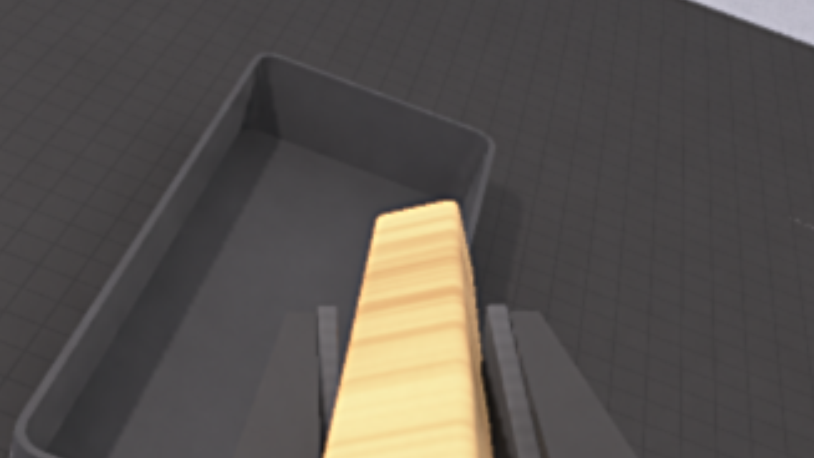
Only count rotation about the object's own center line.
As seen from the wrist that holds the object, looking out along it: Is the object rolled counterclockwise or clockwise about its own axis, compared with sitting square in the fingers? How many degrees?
Counterclockwise, 13.6°

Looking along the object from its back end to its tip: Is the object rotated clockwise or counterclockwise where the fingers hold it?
Counterclockwise
